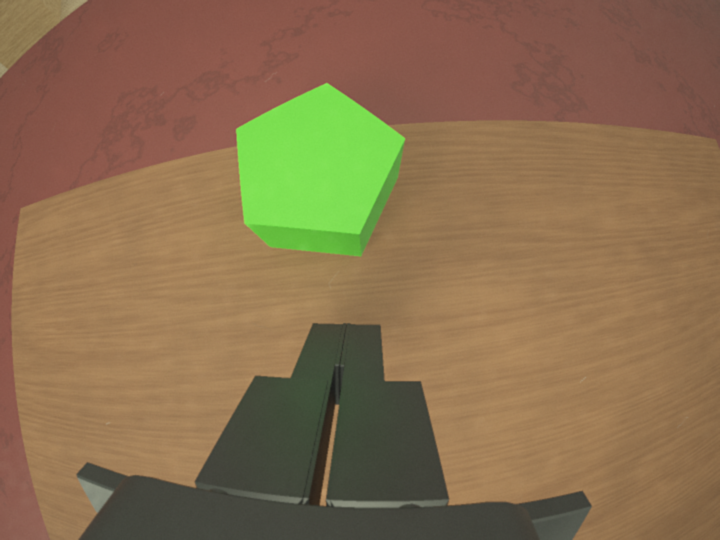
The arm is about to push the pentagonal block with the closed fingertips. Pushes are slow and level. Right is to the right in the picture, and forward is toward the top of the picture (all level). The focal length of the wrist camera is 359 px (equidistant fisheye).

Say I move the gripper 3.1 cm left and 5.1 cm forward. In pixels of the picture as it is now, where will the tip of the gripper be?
(283, 229)

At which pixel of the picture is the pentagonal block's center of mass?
(318, 175)

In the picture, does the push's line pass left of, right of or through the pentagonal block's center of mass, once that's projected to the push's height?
Left of it

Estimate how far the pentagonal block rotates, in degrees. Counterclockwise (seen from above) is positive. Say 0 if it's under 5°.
-10
